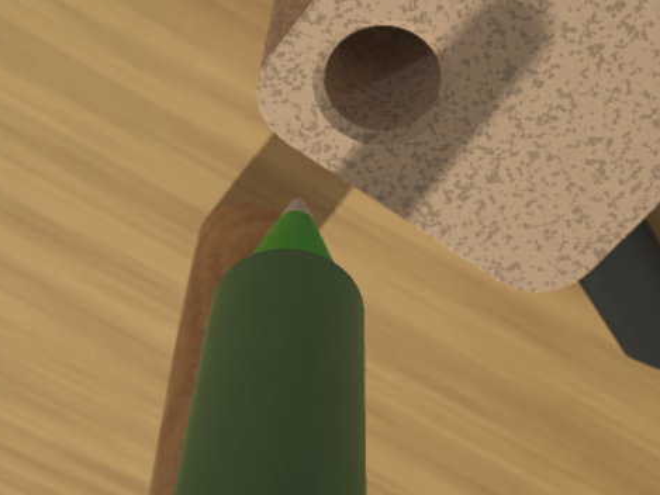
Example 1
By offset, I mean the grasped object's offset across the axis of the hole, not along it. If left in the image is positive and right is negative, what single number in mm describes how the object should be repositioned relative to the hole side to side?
-11 mm
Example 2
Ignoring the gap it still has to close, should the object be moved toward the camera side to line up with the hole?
Yes
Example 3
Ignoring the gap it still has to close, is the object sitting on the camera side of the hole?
No
